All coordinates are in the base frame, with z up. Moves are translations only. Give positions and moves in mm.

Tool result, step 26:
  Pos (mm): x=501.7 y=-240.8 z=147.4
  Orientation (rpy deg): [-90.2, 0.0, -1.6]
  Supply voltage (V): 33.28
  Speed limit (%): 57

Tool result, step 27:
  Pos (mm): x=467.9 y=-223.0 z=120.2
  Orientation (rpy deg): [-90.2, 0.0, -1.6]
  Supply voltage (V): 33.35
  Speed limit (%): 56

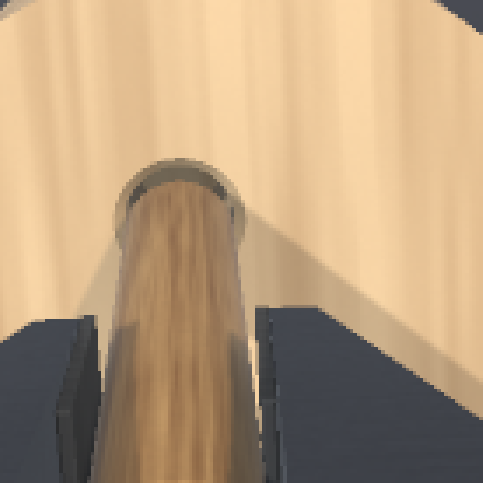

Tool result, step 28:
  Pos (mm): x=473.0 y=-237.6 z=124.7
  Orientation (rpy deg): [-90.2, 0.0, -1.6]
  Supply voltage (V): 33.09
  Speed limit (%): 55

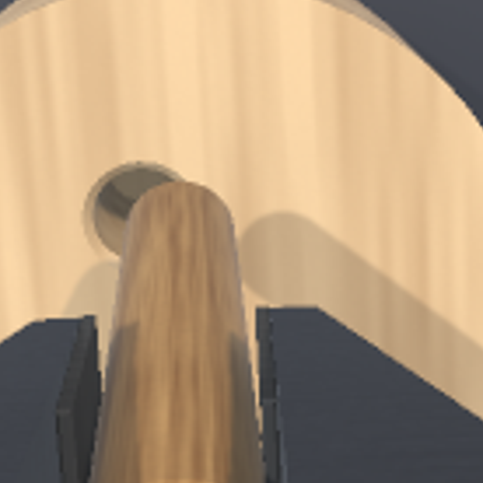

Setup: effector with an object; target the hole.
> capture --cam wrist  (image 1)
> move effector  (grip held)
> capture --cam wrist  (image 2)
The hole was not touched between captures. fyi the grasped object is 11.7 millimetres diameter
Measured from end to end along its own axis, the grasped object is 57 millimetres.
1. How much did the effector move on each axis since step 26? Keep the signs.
x=-28.7 y=3.2 z=-22.7
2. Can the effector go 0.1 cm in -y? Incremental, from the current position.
x=0.0 y=-1.0 z=0.0
